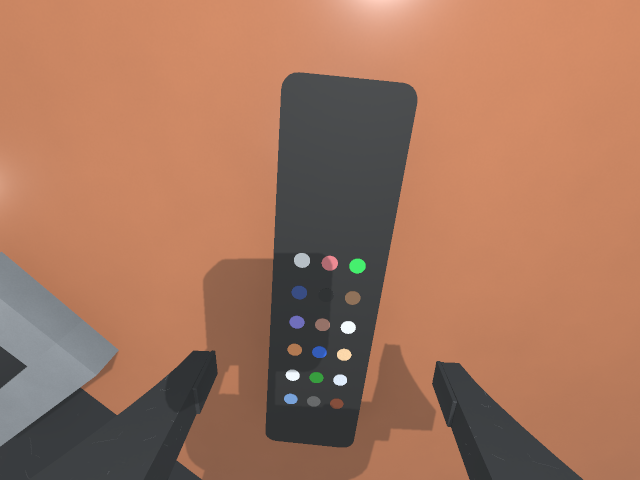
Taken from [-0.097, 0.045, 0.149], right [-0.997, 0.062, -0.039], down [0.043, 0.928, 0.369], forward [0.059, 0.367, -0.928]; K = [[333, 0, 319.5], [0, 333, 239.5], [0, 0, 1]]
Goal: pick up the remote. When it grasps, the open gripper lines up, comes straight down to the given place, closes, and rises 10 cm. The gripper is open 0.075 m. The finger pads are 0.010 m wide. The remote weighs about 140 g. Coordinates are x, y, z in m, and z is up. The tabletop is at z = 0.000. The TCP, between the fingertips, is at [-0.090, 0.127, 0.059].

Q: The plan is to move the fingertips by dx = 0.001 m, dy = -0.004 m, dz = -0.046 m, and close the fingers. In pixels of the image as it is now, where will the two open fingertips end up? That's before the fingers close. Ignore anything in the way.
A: [245, 285] and [405, 292]

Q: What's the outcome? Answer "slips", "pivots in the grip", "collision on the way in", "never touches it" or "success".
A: success

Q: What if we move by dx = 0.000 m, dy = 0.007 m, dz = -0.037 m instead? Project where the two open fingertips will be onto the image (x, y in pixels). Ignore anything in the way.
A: [245, 317] and [410, 324]

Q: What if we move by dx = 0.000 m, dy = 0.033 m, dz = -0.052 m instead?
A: [259, 340] and [402, 346]

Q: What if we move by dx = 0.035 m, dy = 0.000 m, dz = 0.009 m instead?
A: [105, 382] and [332, 394]

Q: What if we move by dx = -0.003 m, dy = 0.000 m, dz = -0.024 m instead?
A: [243, 320] and [425, 328]

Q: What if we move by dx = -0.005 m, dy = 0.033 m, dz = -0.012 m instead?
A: [251, 403] and [432, 412]

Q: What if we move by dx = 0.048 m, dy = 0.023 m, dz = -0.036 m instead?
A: [152, 349] and [307, 356]
